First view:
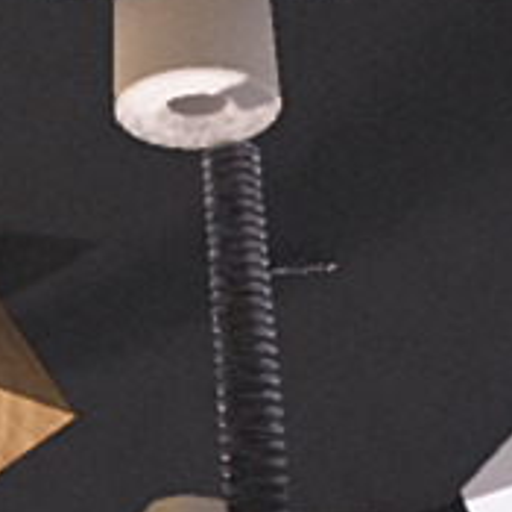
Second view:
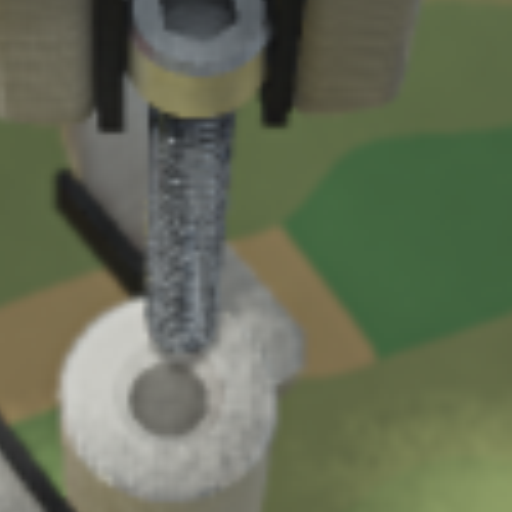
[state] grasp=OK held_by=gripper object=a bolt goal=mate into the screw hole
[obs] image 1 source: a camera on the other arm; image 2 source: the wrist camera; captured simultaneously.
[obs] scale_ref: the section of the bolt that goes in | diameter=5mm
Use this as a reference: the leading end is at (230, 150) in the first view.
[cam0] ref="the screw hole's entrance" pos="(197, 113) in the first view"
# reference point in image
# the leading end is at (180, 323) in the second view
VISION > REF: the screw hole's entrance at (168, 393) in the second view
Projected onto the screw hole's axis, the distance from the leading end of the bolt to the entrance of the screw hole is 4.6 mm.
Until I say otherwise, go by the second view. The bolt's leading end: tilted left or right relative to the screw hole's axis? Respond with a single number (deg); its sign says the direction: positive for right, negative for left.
0.1
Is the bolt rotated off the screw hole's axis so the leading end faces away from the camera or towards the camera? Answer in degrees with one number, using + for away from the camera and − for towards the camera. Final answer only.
0.0
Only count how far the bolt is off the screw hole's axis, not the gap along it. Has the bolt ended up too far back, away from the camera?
Yes
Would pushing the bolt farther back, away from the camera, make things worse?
Yes
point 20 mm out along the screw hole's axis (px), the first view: (211, 343)
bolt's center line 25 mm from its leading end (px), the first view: (255, 471)
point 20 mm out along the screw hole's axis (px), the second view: (175, 263)
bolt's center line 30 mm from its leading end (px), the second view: (193, 93)
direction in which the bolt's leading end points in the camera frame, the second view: [0.01, 0.58, 0.82]
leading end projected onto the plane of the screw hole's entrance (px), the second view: (178, 351)
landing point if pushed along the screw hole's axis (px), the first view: (227, 102)
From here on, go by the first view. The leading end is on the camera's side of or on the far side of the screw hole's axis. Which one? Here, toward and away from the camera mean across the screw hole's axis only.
camera's side
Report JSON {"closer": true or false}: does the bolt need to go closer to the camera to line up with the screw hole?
{"closer": false}
